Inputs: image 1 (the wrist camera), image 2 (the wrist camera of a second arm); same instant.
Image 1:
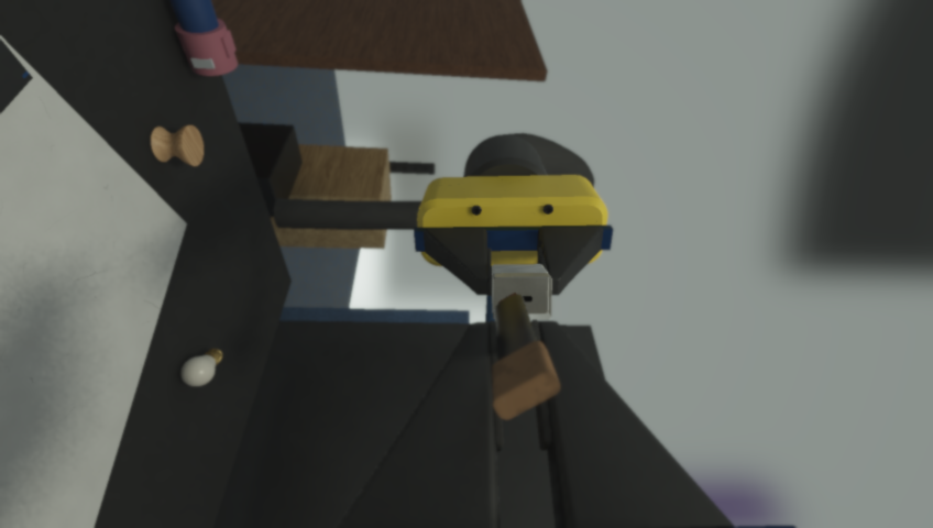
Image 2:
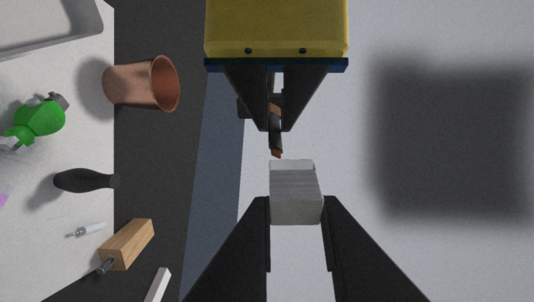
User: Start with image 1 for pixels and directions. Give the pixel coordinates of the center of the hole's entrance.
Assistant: [522, 298]
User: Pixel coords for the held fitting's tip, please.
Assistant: [507, 298]
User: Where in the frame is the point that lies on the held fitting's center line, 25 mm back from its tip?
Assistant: [512, 324]
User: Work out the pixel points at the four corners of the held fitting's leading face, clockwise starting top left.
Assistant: [497, 302], [515, 291], [517, 295], [499, 305]
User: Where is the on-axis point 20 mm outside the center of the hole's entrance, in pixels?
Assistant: [527, 315]
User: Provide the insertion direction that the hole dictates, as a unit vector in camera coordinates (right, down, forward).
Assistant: [0.04, -0.18, 0.98]
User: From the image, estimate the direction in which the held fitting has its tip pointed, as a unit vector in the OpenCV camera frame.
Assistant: [0.04, -0.18, 0.98]
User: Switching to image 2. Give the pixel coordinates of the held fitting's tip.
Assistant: [276, 156]
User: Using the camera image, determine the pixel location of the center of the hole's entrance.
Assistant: [290, 171]
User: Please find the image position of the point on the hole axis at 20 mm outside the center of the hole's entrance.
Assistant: [287, 148]
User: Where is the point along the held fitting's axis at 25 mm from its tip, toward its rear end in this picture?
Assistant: [274, 133]
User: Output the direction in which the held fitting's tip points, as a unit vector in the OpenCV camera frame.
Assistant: [0.01, 0.58, -0.81]
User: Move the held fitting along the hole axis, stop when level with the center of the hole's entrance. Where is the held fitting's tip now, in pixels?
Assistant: [277, 180]
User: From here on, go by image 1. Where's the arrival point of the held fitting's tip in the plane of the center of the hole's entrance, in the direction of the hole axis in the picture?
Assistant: [504, 284]
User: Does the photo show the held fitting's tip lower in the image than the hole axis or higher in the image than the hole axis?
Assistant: higher
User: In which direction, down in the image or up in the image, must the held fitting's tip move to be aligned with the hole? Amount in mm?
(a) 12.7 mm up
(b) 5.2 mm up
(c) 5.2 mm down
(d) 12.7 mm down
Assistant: c
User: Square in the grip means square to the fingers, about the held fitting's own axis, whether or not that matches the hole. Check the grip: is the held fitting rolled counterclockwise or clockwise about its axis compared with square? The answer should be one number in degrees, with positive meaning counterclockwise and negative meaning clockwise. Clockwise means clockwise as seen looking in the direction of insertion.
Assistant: 31
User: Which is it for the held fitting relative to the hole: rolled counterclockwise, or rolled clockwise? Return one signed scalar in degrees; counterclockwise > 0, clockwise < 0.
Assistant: 31
